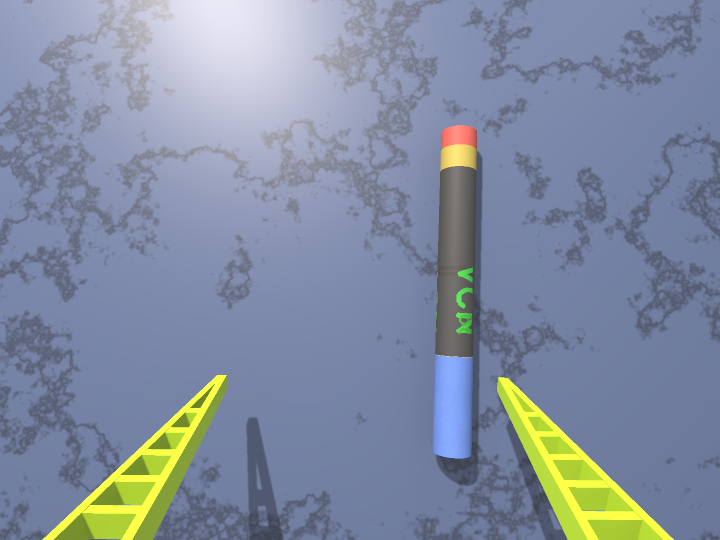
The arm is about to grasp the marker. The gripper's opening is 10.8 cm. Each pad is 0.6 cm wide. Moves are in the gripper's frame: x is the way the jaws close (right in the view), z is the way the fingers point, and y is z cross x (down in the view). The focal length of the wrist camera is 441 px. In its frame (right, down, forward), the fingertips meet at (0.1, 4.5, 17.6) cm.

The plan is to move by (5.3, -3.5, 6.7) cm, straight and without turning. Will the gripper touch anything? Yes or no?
Yes

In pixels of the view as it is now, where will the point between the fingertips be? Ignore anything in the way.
(464, 252)

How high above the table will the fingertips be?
-2.5 cm
